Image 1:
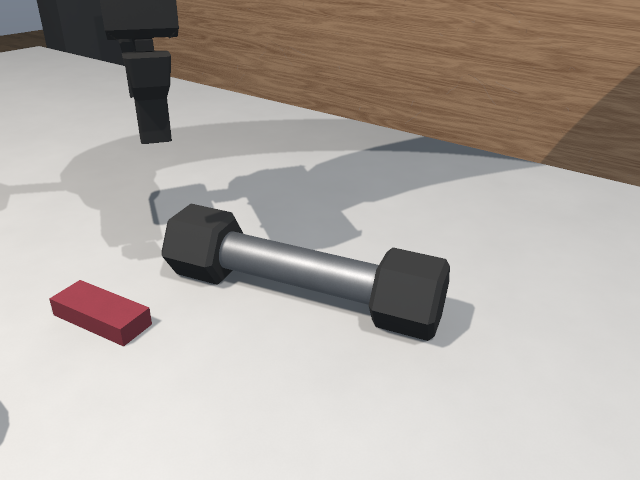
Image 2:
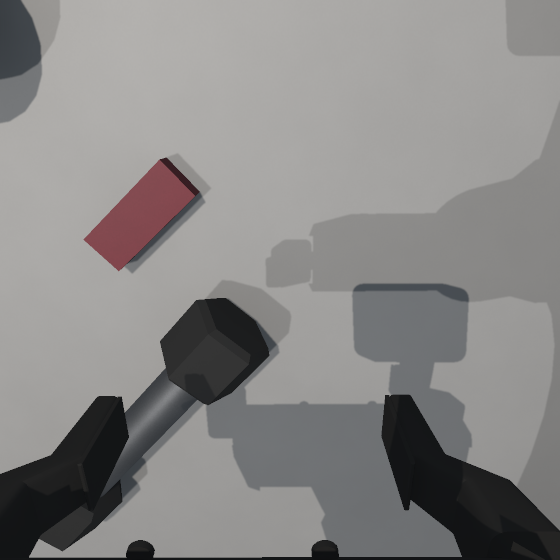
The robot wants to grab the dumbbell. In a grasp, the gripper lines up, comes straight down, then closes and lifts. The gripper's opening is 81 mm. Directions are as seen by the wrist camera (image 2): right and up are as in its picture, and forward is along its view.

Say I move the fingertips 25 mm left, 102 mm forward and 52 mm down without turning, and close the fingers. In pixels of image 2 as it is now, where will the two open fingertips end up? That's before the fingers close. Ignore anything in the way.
[149, 448] and [292, 447]

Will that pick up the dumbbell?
No.
